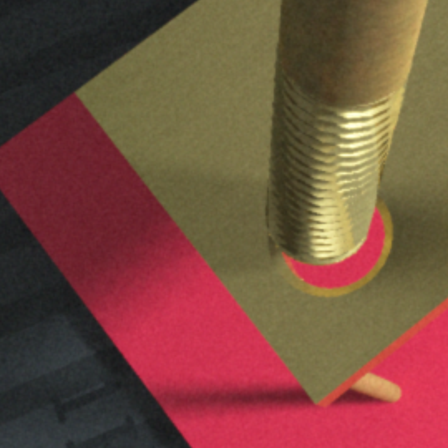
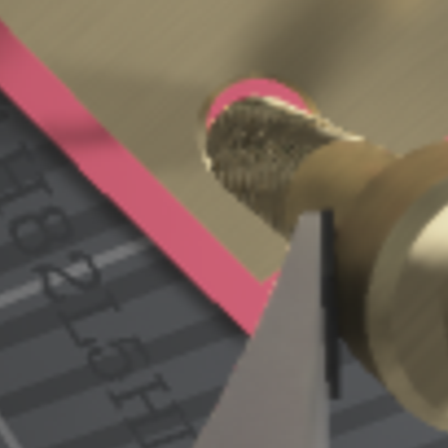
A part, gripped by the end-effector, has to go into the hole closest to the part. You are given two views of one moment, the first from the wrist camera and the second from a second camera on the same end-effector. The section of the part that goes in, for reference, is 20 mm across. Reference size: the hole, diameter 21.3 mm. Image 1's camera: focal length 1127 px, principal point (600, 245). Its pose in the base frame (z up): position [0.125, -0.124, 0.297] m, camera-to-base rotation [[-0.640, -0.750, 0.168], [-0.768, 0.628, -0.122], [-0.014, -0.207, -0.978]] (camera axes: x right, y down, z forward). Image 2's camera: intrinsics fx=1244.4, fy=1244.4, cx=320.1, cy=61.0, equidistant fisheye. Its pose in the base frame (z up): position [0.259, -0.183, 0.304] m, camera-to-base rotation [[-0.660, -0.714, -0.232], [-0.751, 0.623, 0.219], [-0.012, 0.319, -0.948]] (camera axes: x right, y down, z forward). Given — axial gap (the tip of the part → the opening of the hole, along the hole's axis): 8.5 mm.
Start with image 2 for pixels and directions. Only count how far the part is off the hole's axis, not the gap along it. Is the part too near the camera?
Yes
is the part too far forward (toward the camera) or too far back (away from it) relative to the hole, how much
too far forward, 0.8 mm
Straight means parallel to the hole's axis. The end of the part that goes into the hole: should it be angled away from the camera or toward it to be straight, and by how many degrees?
Toward the camera, 16°
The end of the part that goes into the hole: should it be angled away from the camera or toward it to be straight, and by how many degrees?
Toward the camera, 16°
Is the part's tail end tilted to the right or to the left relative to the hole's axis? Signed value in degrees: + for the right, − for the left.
15
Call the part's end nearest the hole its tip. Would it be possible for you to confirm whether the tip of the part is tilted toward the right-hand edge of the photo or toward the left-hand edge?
It is tilted toward the left-hand edge.
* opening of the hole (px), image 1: (330, 234)
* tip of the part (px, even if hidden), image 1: (317, 221)
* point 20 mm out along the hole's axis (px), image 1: (303, 211)
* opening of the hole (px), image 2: (258, 133)
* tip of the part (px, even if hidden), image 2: (254, 145)
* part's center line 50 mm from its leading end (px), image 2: (330, 193)
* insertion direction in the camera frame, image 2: [0.01, -0.32, 0.95]
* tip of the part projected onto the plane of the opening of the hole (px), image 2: (256, 129)
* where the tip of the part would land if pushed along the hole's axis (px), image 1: (328, 230)
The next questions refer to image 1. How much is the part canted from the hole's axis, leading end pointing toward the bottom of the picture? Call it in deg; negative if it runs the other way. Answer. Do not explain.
13
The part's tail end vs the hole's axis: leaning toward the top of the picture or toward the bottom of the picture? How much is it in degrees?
up, 13°
